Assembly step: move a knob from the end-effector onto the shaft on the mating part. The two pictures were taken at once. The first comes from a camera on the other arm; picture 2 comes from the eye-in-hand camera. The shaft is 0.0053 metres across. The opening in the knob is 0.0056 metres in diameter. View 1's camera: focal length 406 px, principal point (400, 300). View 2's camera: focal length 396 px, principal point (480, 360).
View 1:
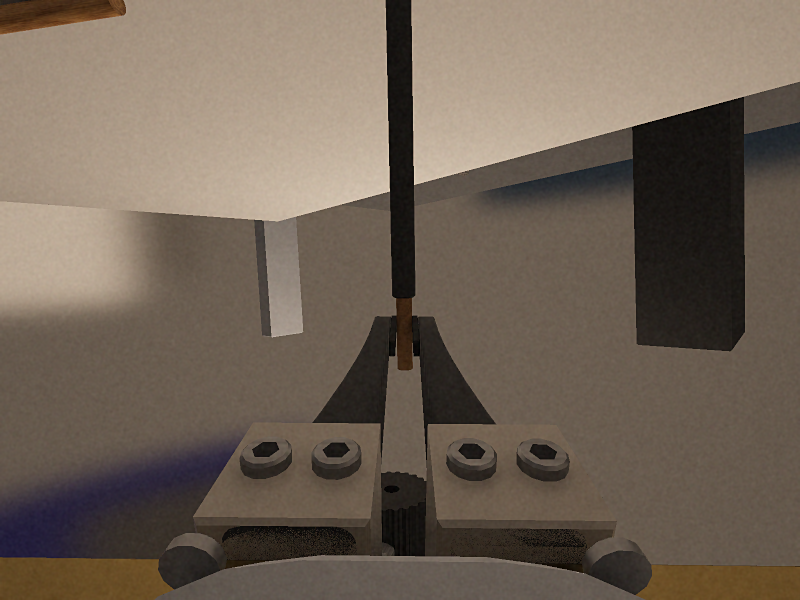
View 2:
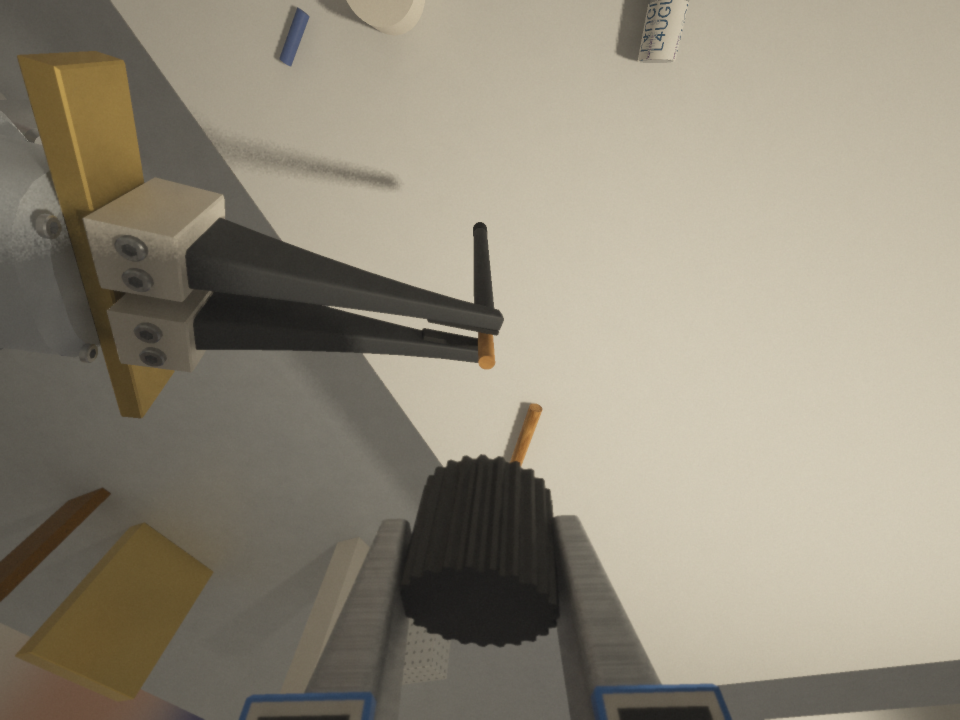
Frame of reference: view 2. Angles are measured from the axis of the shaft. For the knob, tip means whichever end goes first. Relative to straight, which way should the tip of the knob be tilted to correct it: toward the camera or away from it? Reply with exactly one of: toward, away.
toward
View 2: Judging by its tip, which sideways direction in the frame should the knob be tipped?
Left
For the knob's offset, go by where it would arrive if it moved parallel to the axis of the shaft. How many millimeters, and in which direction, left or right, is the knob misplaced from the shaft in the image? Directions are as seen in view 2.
1.5 mm, left
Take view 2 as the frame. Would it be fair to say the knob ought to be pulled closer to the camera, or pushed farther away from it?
pulled
